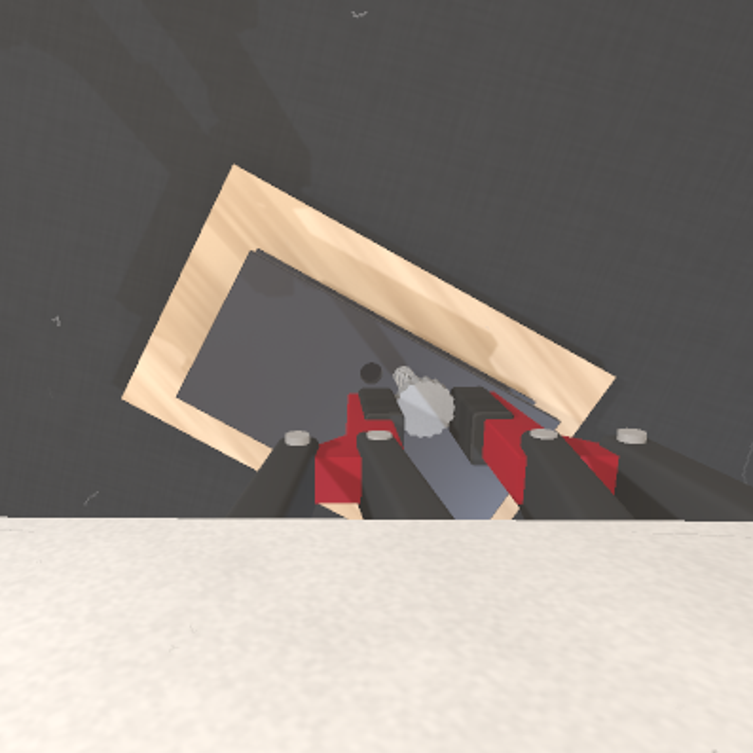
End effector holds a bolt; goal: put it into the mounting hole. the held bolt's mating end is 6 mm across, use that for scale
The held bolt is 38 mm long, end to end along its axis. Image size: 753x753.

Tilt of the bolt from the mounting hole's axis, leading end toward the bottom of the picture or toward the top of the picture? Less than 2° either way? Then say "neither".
neither
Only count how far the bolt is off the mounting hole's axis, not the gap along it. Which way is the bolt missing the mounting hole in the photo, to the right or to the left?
It's missing it to the right.
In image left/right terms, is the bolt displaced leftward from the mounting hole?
No
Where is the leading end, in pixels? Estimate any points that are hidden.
(403, 375)
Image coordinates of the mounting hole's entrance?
(371, 373)
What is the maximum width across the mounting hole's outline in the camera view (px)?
23 px
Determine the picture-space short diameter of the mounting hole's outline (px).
21 px
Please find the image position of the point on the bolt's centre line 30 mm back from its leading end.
(419, 401)
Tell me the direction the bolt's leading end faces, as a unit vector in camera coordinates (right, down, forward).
[0.09, -0.28, 0.96]
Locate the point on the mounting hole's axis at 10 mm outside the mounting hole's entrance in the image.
(374, 380)
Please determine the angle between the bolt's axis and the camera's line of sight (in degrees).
15°
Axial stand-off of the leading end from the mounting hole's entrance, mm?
Hard to tell from nearly end-on: about 0 to 10 mm. A side view would help.
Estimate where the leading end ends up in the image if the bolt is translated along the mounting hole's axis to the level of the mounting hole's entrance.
(402, 373)
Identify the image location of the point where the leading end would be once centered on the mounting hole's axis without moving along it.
(372, 375)
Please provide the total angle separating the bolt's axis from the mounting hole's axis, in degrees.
0°
